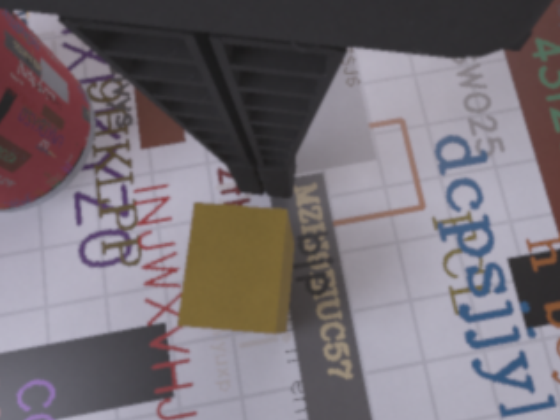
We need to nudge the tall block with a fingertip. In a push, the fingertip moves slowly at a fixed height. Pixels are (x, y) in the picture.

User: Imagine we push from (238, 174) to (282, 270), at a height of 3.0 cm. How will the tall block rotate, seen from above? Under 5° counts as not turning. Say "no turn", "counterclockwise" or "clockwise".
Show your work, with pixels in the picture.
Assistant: In the picture, it goes mostly down.
The center of mass is at (247, 277).
The push's line passes right of the center of mass.
Pushing down, right of the center of mass, turns it clockwise.
Answer: clockwise
